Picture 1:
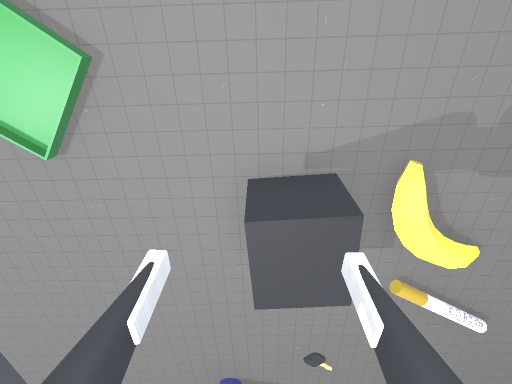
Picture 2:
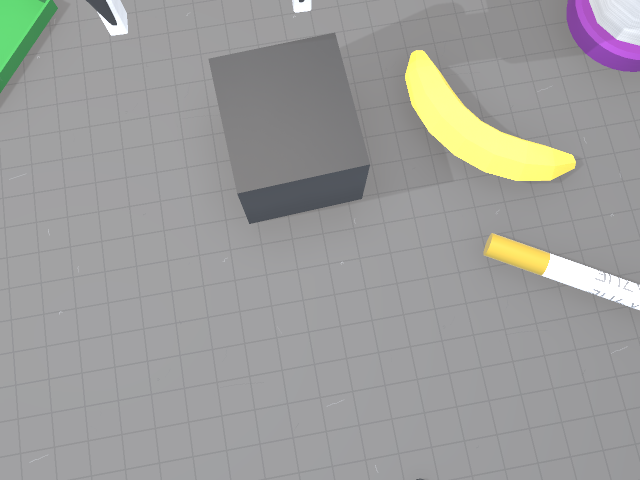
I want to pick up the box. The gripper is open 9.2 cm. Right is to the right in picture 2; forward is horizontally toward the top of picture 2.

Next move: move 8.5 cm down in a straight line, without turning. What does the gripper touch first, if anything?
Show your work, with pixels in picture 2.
Path of the gripper's tip: (210, 12) to (230, 84)
Height above the table: 11.1 cm to 2.6 cm
After 4.2 cm, a finger hits the box at (297, 50).
Answer: The box
